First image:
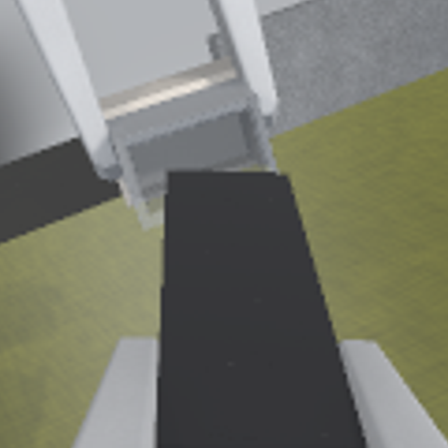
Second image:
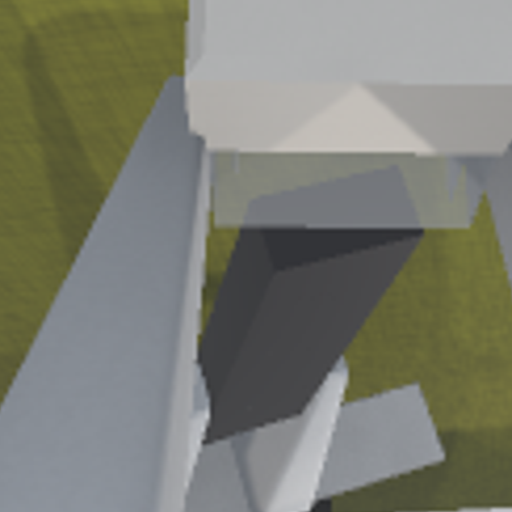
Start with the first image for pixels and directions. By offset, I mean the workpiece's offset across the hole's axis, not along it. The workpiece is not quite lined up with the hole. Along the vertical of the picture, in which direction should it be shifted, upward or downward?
Upward

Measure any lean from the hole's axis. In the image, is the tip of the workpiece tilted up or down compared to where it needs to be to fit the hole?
up

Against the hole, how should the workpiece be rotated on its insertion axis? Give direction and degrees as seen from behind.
Anticlockwise 18°

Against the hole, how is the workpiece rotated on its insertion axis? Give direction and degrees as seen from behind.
Clockwise 18°

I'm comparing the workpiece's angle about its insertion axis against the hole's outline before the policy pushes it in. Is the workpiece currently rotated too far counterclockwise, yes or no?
No.

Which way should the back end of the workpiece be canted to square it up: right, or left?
It should be canted right.

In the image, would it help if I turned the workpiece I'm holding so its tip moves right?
No

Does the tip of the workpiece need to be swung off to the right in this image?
No.

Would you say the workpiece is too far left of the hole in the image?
No
